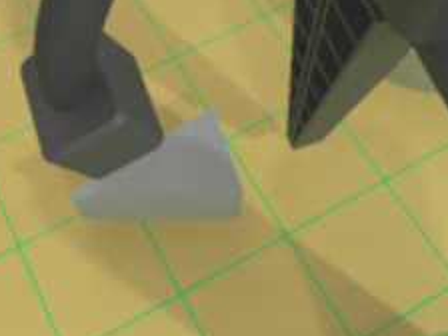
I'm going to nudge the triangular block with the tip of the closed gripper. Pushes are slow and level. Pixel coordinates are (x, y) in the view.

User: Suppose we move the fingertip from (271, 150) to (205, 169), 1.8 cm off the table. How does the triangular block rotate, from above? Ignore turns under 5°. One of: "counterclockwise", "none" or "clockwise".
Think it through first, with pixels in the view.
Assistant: In the view, it goes mostly left.
The center of mass is at (177, 178).
The push's line passes through the center of mass.
Pushing left, through the center of mass, slides it with almost no turn.
Answer: none
